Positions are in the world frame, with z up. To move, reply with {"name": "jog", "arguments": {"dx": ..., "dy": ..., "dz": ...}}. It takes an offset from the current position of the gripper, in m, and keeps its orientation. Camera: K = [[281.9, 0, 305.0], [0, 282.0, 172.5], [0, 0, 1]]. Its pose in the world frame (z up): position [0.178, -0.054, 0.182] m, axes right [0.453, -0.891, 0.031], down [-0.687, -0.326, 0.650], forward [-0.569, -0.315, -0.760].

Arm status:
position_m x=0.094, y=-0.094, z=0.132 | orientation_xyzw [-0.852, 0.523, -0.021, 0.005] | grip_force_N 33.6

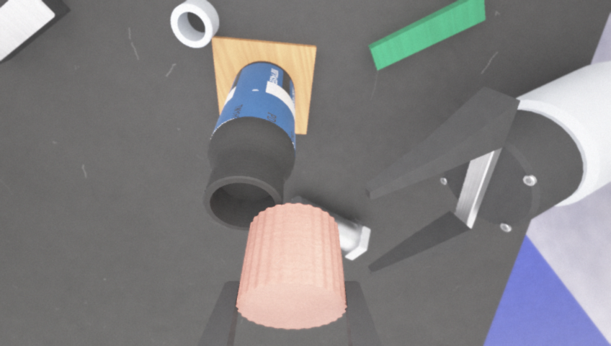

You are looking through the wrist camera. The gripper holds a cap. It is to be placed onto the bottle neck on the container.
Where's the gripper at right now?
x=0.094, y=-0.094, z=0.132
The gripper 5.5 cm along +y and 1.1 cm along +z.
{"name": "jog", "arguments": {"dx": 0.000, "dy": 0.055, "dz": 0.011}}
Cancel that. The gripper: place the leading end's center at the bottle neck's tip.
{"name": "jog", "arguments": {"dx": 0.002, "dy": 0.023, "dz": -0.003}}
